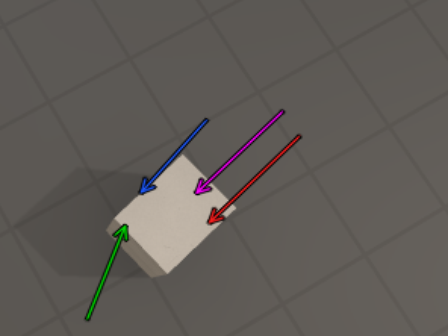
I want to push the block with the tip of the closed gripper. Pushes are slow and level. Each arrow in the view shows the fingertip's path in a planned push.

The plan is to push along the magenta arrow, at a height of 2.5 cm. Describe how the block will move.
It slides along with almost no turn.
